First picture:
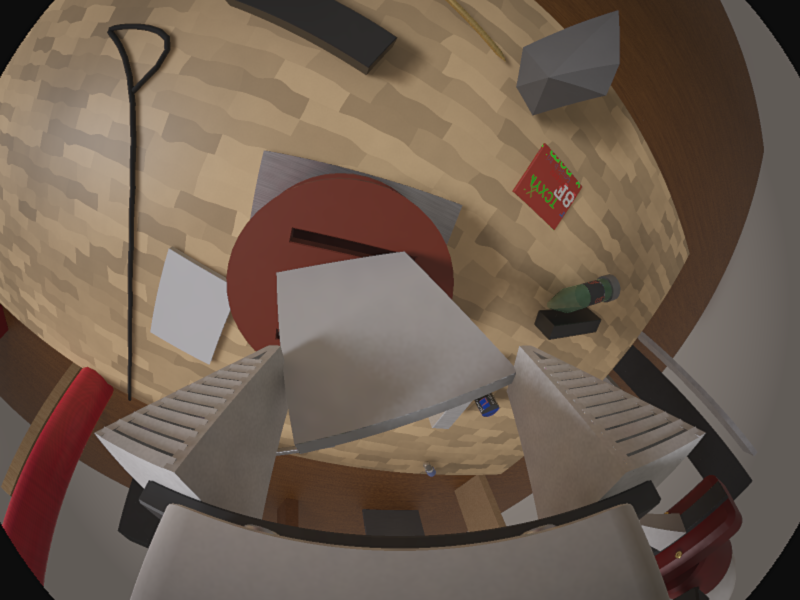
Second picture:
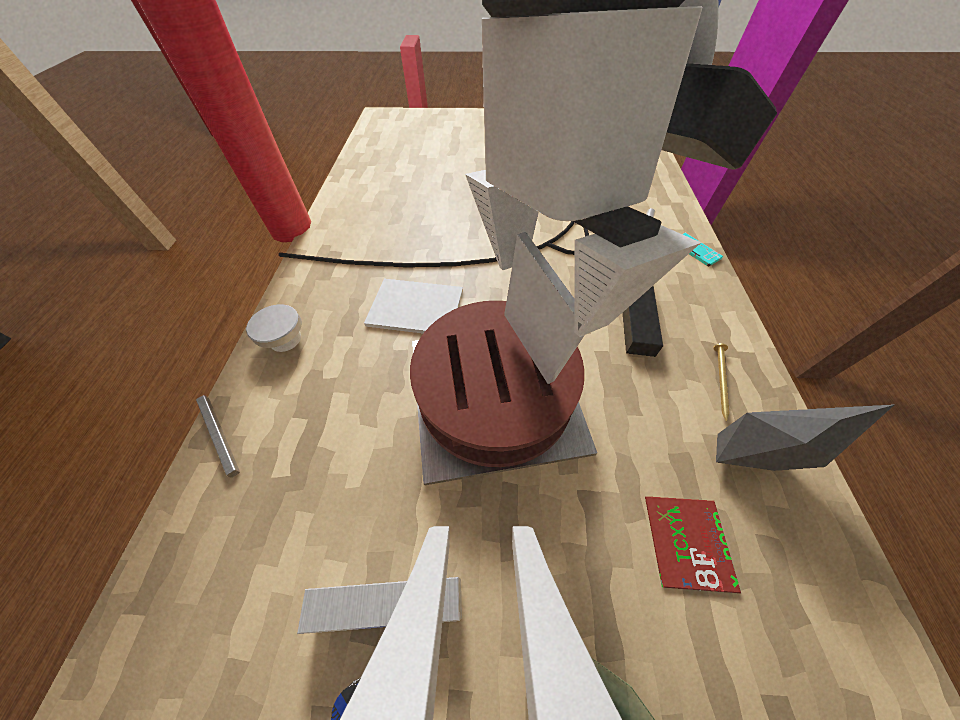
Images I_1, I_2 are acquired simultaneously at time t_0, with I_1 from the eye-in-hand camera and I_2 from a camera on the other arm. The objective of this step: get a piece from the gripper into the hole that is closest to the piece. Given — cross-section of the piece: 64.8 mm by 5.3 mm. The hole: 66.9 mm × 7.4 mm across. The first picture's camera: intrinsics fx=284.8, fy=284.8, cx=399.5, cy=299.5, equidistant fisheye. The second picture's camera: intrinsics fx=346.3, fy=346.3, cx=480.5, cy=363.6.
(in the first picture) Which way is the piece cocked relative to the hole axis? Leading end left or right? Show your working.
Leading end at (342,265)
50 mm back along its center line: (373,327)
If it were straight, that would be at (344,322)
The difference has a component of 28.7 px right
At about 2.92 px/mm, that's 28.7 / 2.92 = 9.8 mm
Its tail end leans asin(9.8 / 50) = 11° that way, so its leading end points left
Final answer: left
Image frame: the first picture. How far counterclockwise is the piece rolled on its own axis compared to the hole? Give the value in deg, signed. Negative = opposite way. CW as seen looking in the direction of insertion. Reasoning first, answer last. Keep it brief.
Across its leading end, its midline runs from (277,277) to (403,256)
Matched to the hole, that would run from (277,257) to (400,273)
So it's rolled about 18° counterclockwise
Final answer: +18
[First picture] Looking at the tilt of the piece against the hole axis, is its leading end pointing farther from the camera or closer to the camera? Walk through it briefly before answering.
Leading end at (342,265)
50 mm back along its center line: (373,327)
If it were straight, that would be at (344,322)
The difference has a component of 8.9 px farther from the camera
At about 2.41 px/mm, that's 8.9 / 2.41 = 3.7 mm
Its tail end leans asin(3.7 / 50) = 4° that way, so its leading end points closer to the camera
Final answer: closer
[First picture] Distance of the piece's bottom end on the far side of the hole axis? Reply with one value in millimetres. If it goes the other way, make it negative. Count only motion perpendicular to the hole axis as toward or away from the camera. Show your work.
The first picture: leading end at (342,265), hole at (354,249)
The second picture: leading end at (528,346), hole at (536,357)
Let g be the gap along the axis, d the offset away from the first picture's camera, and s the offset to the right in the first picture
s ≈ -6.5 mm
In the first picture it looks 7.2 mm out along the axis: 0.33 g + 0.94 d + 0.06 s = 7.2
In the second picture it looks 6.8 mm out along the axis: 0.58 g - 0.56 d - 0.59 s = 6.8
Solving: g = 9.6 mm, d = 4.7 mm
Final answer: +4.7
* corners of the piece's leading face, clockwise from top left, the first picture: (276,272), (404,251), (403,260), (278,282)
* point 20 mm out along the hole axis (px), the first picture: (356,263)
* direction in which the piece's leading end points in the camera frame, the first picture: [-0.38, -0.53, 0.76]
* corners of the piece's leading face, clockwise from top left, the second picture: (504,315), (510,312), (554,381), (548,384)
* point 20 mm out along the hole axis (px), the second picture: (540,342)
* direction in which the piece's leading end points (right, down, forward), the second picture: [-0.02, 0.37, 0.93]
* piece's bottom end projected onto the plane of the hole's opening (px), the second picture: (526,354)
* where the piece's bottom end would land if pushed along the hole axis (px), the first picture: (342,258)
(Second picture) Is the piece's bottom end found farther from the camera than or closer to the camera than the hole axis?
farther
